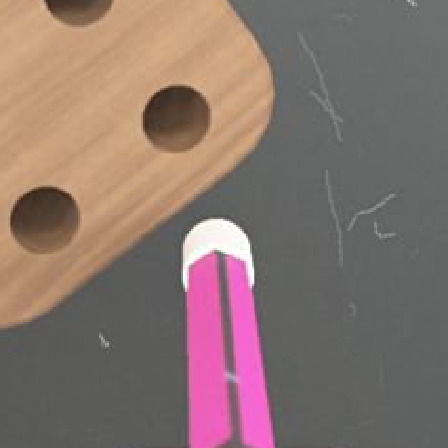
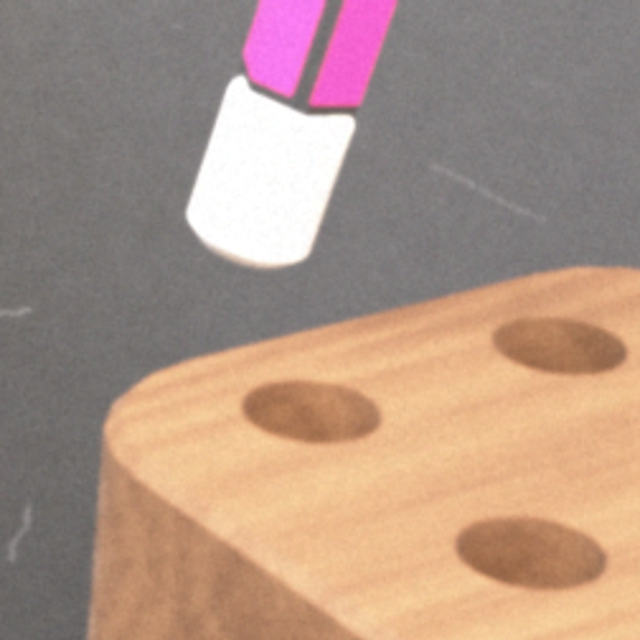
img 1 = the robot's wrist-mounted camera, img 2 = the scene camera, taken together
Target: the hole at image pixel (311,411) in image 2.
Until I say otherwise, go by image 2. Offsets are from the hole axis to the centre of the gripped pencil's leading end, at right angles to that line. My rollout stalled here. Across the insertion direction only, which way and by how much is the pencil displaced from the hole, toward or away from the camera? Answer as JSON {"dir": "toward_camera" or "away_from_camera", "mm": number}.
{"dir": "away_from_camera", "mm": 15.1}

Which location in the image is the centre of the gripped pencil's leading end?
[243, 244]

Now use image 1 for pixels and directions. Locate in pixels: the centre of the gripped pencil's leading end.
[215, 248]

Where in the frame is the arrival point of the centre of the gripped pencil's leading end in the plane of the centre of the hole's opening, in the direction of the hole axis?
[208, 238]

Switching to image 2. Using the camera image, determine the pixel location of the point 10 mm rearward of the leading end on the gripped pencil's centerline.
[293, 101]

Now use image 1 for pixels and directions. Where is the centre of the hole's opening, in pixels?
[176, 118]

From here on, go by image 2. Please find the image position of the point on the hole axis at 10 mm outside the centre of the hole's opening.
[329, 257]

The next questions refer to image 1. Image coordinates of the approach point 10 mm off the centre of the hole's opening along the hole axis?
[195, 141]

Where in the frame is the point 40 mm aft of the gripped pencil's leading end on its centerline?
[227, 390]

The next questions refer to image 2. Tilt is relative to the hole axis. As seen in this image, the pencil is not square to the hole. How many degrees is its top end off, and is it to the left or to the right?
13 degrees, to the right

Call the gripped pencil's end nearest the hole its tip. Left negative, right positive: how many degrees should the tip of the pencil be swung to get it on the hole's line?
13°

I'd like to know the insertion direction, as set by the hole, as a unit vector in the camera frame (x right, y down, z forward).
[-0.05, 0.84, 0.53]

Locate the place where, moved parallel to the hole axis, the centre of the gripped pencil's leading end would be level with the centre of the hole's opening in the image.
[238, 300]

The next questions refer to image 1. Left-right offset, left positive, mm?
-4.0 mm

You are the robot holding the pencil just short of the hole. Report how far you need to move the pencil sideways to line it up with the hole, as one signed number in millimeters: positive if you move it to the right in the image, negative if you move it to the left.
-4.0 mm
